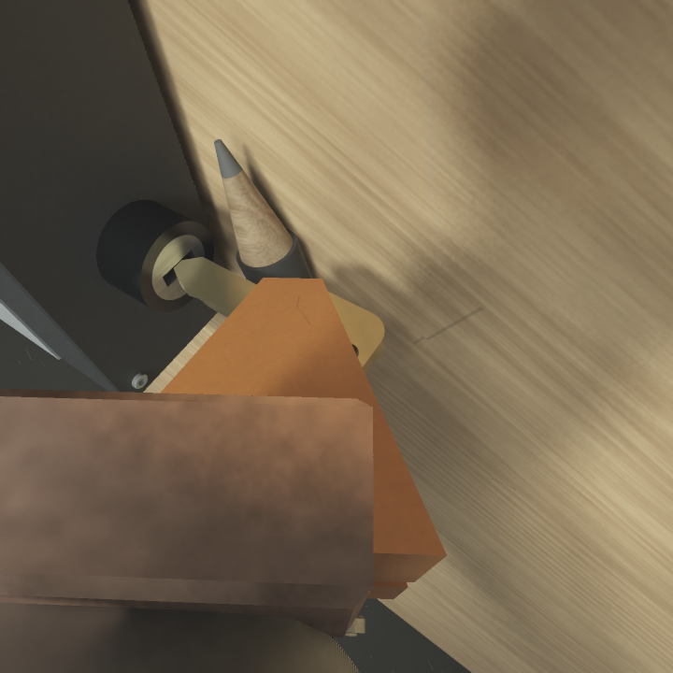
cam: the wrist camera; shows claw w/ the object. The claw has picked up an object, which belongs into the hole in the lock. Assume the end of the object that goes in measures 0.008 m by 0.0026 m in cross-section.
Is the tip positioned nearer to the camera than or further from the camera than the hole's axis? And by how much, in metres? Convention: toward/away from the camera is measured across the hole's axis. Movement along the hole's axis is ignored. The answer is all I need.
0.000 m
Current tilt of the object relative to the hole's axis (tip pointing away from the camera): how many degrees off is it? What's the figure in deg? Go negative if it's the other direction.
2.5
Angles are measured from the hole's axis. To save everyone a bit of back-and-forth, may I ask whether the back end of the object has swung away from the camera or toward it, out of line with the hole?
Toward
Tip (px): (180, 268)
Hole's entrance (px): (179, 268)
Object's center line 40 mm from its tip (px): (346, 358)
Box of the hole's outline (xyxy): [162, 249, 196, 287]
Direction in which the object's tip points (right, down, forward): [-0.82, -0.43, 0.37]
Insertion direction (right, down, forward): [-0.84, -0.44, 0.33]
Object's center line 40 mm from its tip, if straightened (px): (349, 359)
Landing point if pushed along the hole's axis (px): (179, 268)
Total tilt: 2.5°
